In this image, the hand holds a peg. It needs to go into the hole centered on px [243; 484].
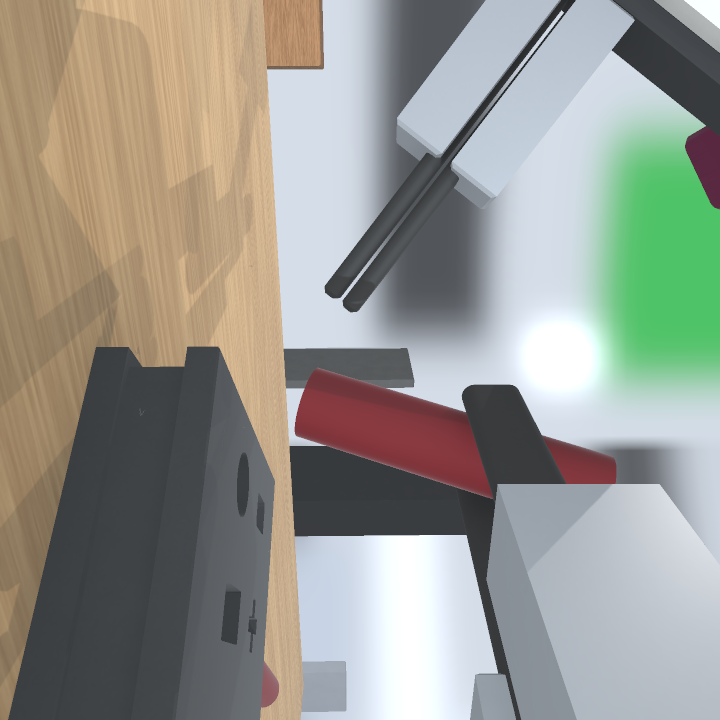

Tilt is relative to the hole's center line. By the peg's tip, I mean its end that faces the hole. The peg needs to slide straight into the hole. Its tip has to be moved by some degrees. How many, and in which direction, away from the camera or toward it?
7 degrees, toward the camera.
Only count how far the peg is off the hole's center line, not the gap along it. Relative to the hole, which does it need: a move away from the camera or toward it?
away
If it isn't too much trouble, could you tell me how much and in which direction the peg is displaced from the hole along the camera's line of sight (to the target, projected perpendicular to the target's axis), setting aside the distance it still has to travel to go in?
22.7 mm toward the camera
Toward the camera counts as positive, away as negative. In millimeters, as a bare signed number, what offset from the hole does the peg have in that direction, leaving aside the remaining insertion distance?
22.7
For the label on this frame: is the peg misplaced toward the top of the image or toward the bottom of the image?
Top
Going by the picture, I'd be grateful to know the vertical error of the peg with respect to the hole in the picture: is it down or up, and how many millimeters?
Up, 18.0 mm
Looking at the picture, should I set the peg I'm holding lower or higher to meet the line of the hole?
lower
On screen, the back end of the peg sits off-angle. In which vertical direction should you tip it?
Up
